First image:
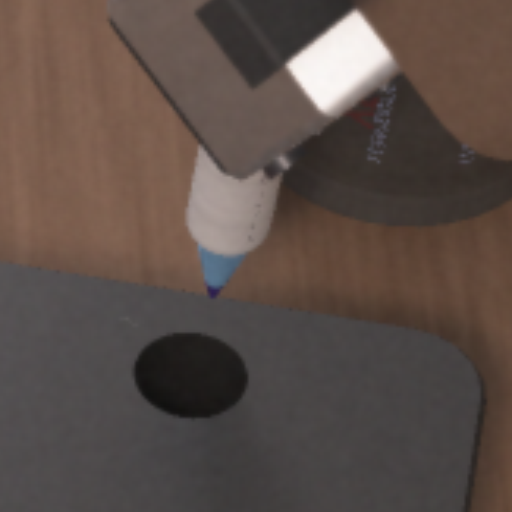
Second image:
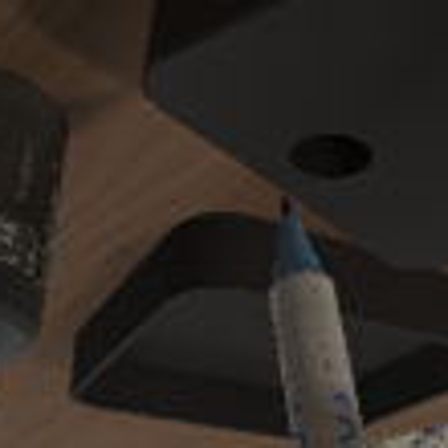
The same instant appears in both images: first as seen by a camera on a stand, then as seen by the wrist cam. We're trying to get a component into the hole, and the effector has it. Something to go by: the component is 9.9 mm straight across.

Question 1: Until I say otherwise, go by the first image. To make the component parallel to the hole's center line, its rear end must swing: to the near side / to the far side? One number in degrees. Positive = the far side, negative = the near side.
14

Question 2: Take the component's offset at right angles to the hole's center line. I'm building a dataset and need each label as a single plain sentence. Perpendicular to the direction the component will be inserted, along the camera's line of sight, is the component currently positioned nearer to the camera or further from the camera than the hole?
It is positioned further from the camera.
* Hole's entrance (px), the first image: (190, 375)
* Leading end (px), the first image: (212, 295)
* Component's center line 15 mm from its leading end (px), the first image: (225, 234)
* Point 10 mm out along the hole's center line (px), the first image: (199, 319)
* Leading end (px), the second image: (284, 197)
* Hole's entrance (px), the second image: (330, 157)
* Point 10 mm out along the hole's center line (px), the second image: (329, 209)
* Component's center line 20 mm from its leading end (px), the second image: (302, 297)
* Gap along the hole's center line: 5.4 mm
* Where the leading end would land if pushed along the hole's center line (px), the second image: (285, 169)
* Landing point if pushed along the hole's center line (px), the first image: (208, 325)

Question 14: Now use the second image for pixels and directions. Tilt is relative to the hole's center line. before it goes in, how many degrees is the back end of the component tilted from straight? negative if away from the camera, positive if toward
+10°

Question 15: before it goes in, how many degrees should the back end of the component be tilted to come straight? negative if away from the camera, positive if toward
-10°
